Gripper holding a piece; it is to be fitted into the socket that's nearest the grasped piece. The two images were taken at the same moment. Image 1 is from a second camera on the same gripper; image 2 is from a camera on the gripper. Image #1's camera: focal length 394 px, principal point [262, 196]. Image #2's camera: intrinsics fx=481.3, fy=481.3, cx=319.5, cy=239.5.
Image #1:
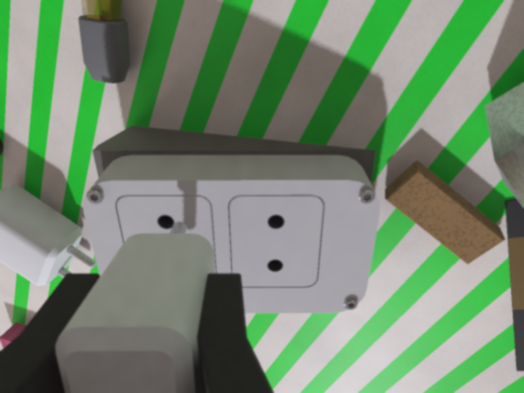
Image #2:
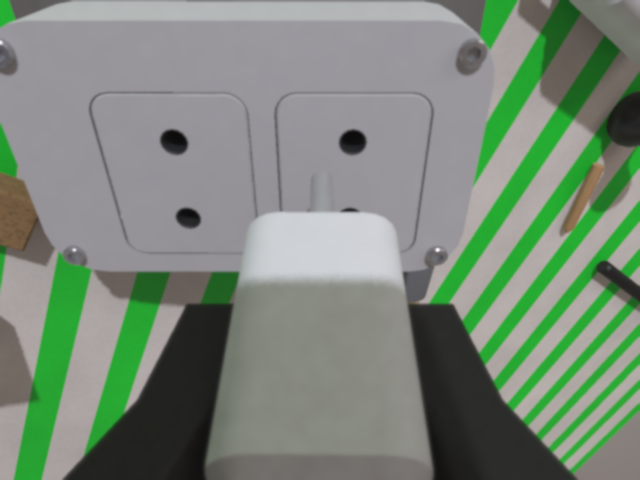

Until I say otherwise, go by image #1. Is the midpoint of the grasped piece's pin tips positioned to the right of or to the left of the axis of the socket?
Right

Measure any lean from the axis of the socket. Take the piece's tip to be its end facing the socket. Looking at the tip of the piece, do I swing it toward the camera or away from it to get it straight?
Toward

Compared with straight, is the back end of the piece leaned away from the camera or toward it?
Toward the camera

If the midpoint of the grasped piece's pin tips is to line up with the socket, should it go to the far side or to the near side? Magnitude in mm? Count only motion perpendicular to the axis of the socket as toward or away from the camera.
Far side, 5.0 mm

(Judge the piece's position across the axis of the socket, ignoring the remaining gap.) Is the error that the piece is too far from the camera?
No

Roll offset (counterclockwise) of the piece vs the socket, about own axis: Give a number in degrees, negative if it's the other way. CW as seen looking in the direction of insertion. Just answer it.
0

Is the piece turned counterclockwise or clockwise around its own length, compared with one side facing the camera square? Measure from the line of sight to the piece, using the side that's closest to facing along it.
Counterclockwise

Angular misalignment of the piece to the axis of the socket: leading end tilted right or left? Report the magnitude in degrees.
Right, 2°

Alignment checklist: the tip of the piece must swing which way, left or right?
left
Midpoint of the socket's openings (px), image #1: [169, 244]
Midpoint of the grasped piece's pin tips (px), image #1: [182, 253]
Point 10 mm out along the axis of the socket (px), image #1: [162, 262]
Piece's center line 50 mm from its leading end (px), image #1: [139, 368]
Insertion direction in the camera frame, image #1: [0.00, -0.49, 0.87]
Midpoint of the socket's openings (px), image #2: [351, 182]
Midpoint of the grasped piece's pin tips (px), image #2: [322, 214]
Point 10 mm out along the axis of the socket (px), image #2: [353, 205]
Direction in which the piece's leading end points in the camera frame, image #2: [0.01, -0.69, 0.72]
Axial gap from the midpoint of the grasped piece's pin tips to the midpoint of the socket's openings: 8.8 mm
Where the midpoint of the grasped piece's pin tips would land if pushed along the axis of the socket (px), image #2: [322, 194]
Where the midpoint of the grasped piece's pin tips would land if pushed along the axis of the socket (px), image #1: [186, 237]

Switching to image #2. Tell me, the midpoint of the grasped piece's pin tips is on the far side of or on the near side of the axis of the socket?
Far side

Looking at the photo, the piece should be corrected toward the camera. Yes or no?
Yes
